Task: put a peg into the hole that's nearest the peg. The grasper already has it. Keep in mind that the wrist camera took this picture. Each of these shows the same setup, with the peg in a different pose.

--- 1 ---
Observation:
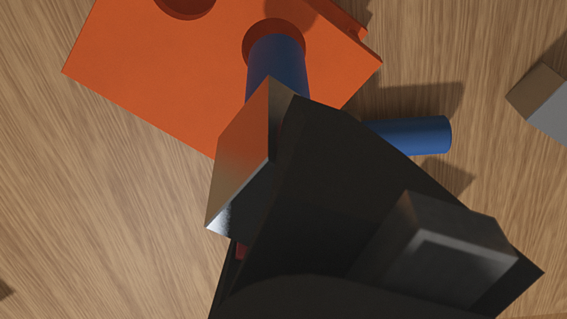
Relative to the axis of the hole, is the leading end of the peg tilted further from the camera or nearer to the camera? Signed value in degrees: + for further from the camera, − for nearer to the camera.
-3
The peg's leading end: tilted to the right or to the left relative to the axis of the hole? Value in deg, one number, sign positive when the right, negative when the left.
-2
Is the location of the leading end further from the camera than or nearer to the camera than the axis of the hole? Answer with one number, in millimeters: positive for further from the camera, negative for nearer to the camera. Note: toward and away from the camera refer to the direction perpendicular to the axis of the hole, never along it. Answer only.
-1.9
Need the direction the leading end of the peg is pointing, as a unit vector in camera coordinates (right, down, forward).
[-0.02, -0.62, 0.78]

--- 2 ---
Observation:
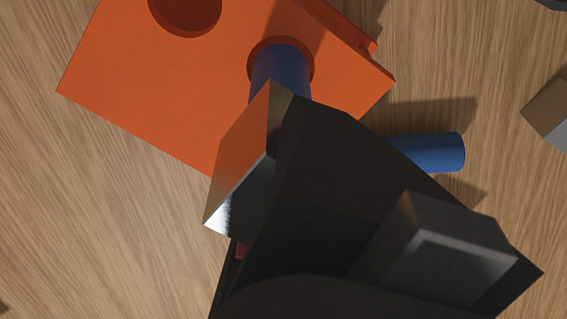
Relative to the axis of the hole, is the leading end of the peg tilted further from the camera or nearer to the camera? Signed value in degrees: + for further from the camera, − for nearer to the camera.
0
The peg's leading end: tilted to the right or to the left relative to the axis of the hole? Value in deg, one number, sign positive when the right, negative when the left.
0
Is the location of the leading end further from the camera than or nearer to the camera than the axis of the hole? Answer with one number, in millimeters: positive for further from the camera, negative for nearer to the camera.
0.0
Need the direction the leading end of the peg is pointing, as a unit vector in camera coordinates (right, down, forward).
[0.00, -0.57, 0.82]

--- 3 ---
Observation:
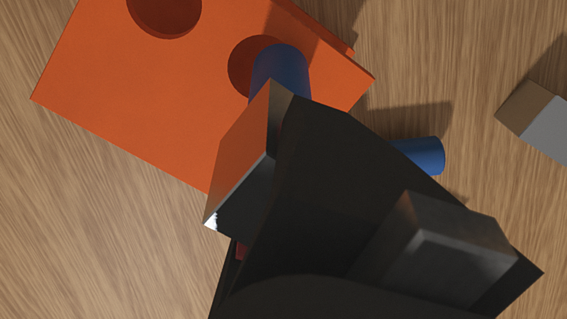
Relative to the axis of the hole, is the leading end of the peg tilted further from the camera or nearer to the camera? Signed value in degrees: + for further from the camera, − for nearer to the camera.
-5
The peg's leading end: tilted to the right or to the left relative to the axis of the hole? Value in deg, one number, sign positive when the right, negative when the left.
4
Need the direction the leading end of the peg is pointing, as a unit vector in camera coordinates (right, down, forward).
[0.00, -0.57, 0.82]

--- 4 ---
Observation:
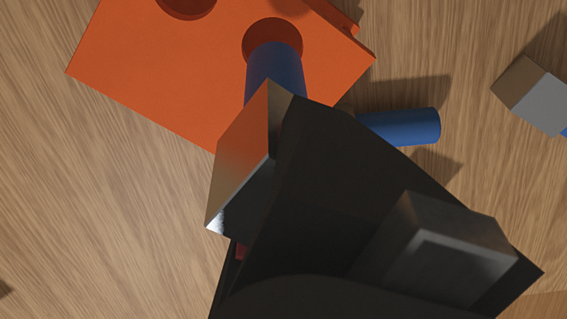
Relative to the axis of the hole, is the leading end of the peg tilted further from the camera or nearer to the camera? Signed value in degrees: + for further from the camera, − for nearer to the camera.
0
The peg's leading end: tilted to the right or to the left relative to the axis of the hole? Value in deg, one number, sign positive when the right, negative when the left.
0
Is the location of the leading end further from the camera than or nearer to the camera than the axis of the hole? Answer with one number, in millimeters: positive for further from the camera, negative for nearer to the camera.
-1.0
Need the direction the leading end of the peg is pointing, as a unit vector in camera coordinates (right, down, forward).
[-0.03, -0.59, 0.81]

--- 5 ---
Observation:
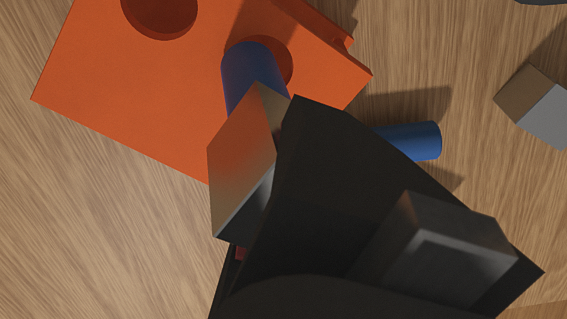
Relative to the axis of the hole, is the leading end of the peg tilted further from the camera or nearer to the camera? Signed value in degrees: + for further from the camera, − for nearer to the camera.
0
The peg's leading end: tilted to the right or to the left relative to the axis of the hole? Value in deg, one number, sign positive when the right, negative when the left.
-6
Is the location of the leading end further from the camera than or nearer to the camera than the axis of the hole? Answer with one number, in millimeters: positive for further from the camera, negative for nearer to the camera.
-1.4
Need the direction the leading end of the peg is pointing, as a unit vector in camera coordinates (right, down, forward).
[-0.18, -0.59, 0.79]

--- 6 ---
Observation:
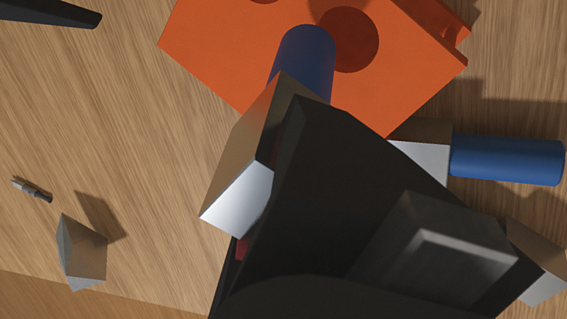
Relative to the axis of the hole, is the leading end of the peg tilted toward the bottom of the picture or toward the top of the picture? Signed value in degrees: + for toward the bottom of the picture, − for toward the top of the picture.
-5
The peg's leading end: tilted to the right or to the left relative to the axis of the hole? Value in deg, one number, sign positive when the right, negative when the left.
-13
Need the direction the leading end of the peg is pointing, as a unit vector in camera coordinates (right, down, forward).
[0.14, -0.65, 0.75]

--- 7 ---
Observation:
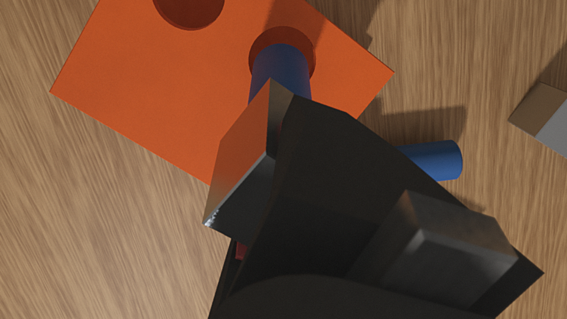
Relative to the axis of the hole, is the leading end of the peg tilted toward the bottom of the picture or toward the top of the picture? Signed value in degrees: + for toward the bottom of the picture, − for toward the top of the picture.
-11
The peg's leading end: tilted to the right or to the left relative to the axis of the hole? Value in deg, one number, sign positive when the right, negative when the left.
4
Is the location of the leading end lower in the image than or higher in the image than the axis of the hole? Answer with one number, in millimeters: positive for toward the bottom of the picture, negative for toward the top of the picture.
2.3
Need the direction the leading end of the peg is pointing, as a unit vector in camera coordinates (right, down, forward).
[0.00, -0.57, 0.82]

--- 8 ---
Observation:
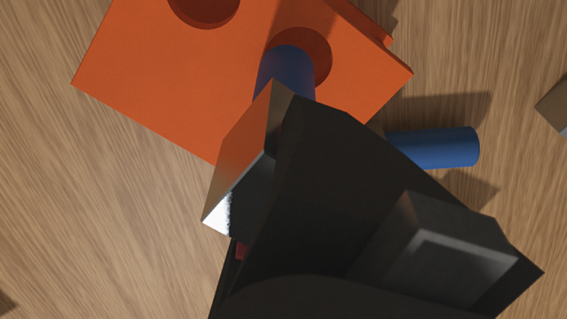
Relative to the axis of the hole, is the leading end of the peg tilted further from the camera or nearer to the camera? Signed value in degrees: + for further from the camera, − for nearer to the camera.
1
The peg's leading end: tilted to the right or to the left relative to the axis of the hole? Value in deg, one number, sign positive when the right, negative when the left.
2
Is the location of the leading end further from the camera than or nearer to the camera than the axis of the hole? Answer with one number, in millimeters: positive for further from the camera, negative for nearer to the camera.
3.2
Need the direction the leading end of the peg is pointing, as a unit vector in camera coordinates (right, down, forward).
[0.03, -0.57, 0.82]
